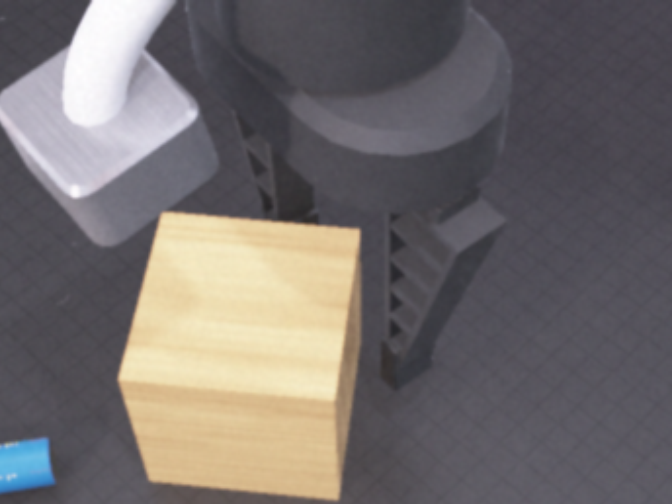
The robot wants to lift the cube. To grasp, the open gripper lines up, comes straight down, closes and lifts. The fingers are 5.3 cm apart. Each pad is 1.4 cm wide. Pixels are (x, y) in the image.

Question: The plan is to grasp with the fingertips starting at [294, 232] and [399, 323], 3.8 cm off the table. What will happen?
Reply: It slips out as the fingers close.
